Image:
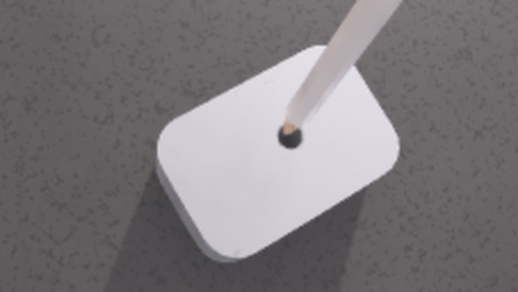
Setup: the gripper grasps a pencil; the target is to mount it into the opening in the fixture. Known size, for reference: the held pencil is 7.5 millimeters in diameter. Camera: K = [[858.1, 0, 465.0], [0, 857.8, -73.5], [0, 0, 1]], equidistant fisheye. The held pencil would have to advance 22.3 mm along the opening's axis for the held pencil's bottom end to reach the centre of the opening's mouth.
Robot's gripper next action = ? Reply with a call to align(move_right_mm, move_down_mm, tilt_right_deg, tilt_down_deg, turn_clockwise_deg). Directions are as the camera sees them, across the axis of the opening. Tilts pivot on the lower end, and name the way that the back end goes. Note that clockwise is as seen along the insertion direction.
align(5.5, -4.5, -3, 7, 0)
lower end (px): (283, 135)
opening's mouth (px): (290, 136)
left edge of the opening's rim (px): (278, 134)
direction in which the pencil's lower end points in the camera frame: [-0.40, 0.52, 0.76]
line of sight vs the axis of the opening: 14.5 degrees
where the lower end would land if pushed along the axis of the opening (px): (272, 148)
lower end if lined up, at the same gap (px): (302, 122)
